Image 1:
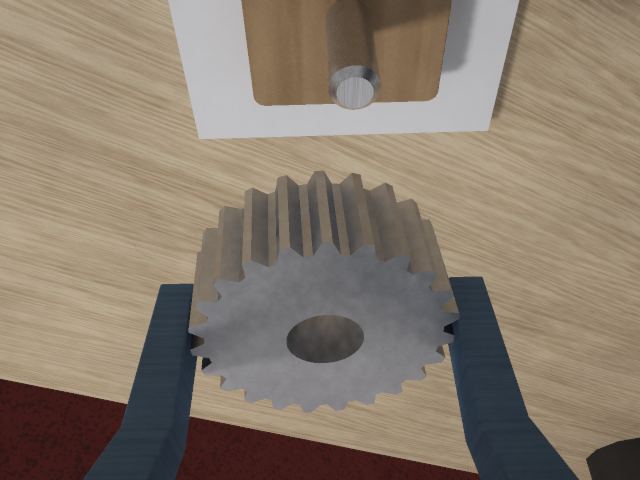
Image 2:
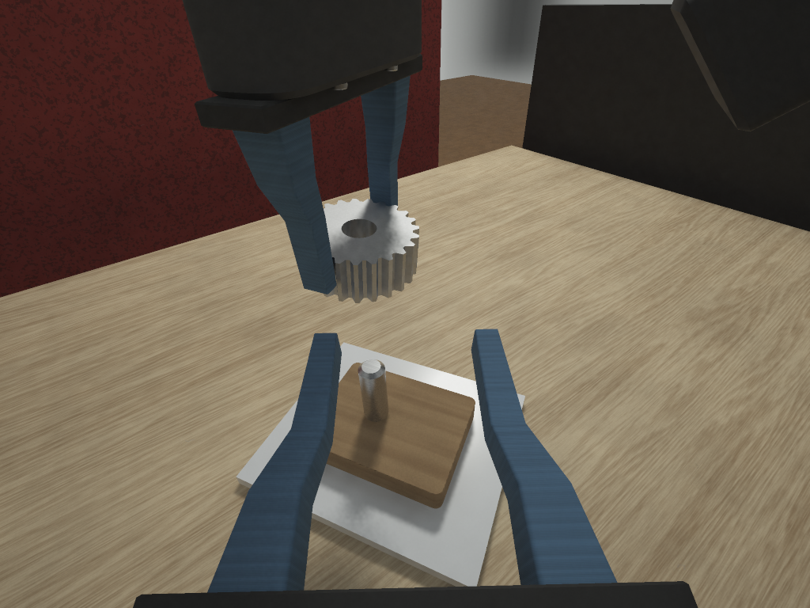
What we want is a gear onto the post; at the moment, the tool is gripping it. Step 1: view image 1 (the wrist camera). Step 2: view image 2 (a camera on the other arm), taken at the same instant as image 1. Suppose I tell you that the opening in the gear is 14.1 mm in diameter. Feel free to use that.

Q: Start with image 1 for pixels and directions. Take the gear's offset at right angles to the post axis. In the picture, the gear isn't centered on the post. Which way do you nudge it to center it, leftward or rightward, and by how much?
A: Rightward, 10.4 mm
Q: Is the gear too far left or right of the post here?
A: left
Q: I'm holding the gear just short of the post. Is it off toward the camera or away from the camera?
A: It's off away from the camera.
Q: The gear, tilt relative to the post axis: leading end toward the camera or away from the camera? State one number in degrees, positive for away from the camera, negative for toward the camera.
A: 6
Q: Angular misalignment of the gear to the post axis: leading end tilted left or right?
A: Left
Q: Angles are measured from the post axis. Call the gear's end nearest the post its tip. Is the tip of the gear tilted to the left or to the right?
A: The tip is tilted to the left.
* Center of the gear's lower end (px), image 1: (318, 267)
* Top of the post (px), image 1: (355, 93)
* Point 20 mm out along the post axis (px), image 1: (359, 145)
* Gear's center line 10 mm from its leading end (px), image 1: (322, 305)
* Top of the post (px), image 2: (371, 366)
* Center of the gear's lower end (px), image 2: (360, 264)
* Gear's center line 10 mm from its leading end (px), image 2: (359, 245)
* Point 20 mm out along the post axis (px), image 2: (367, 335)
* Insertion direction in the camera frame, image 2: [0.03, 0.79, 0.61]
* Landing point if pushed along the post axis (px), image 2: (370, 349)
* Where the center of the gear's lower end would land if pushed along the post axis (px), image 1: (315, 113)
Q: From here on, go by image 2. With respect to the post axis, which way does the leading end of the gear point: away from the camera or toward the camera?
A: Away
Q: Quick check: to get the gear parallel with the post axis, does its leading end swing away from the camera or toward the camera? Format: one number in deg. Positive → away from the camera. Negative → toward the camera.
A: -6
